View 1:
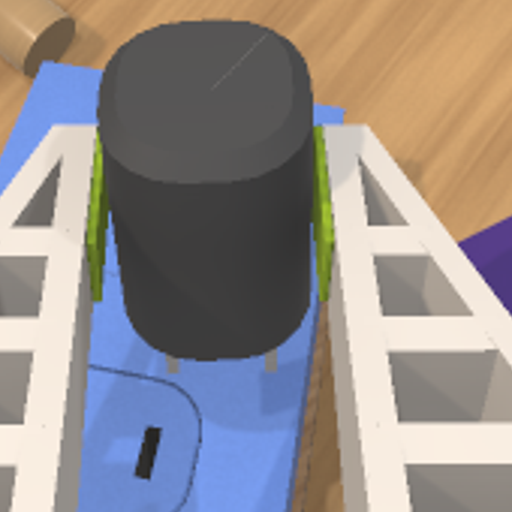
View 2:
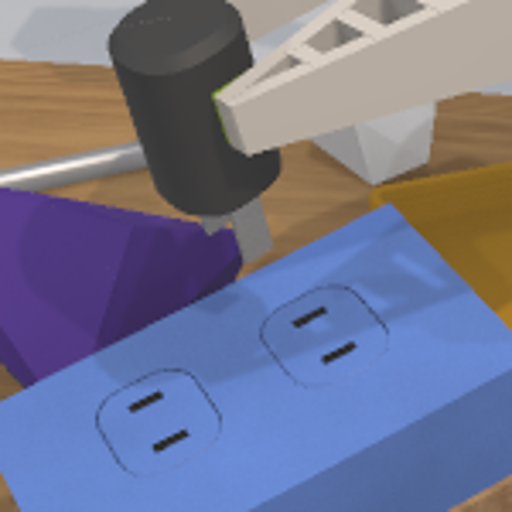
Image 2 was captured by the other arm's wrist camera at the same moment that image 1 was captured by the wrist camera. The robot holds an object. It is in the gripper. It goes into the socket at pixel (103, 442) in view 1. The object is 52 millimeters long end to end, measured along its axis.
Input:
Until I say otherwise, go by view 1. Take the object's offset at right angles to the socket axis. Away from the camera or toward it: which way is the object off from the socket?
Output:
away
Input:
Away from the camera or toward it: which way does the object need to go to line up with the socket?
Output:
toward
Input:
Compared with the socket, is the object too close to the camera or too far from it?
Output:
Too far
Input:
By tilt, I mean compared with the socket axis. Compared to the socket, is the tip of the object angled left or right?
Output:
Right.
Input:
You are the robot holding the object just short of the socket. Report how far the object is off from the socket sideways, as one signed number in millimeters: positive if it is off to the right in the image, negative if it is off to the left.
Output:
+16.6 mm
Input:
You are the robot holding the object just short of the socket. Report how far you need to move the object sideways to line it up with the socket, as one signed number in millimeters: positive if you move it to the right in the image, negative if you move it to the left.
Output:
-16.6 mm
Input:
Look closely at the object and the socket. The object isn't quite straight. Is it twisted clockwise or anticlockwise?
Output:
anticlockwise
